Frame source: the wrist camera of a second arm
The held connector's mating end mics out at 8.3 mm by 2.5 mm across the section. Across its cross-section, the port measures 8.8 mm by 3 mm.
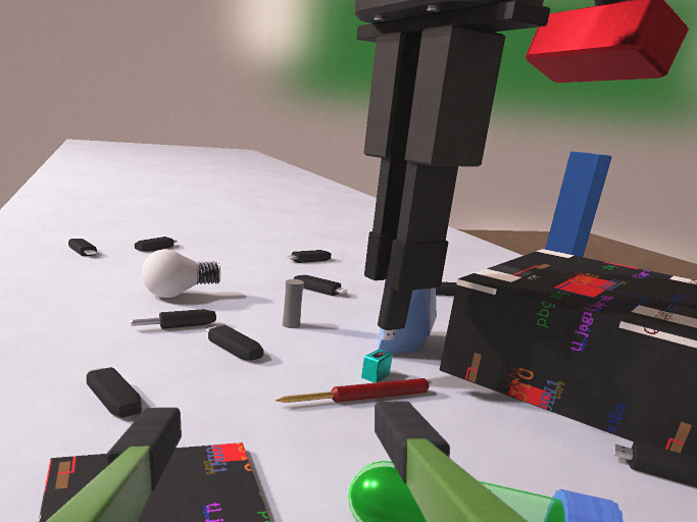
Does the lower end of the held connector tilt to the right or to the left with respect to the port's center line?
left
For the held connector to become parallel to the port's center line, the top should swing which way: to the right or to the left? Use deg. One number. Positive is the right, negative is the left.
-2
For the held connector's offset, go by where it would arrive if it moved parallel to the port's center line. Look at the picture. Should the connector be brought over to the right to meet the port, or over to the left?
left
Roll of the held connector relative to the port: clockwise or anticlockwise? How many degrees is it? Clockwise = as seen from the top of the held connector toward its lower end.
Unclear from this view: somewhere between 40° clockwise and 10° clockwise. I'd look again from closer, or from another side.
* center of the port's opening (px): x=378, y=354
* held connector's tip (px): x=388, y=339
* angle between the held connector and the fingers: 3°
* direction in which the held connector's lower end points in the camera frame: [-0.10, 0.90, 0.43]
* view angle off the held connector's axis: 68°
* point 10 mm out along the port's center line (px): x=381, y=337
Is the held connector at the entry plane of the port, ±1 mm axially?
no
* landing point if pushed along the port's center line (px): x=385, y=357
